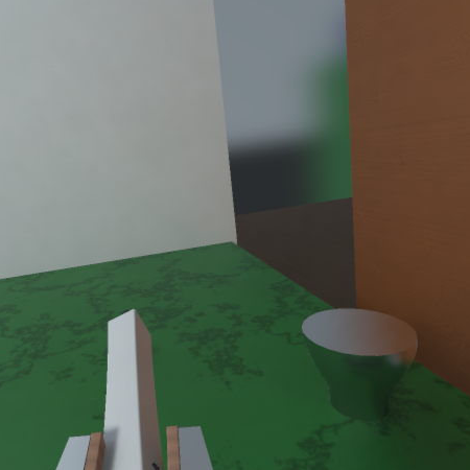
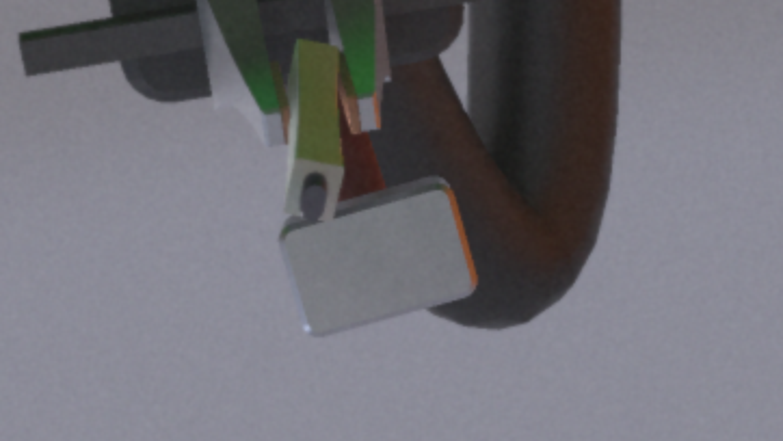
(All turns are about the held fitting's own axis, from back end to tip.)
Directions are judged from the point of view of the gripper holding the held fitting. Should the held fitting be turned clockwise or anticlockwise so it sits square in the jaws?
Clockwise
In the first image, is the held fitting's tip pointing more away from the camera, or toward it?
Away
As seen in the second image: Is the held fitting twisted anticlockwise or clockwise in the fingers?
Clockwise
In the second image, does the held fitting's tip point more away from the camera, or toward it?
Toward
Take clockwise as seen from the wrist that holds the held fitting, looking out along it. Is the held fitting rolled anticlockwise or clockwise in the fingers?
Anticlockwise
